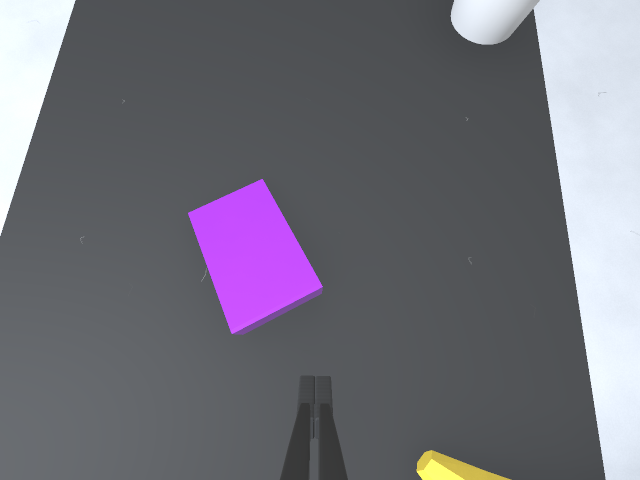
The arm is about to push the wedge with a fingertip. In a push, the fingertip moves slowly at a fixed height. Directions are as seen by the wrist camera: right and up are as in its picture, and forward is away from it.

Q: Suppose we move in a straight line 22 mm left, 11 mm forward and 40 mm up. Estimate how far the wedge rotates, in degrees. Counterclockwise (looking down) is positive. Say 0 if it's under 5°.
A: 0

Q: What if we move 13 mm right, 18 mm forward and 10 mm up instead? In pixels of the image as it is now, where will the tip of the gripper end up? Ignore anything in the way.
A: [339, 351]

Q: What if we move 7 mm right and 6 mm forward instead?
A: [329, 379]
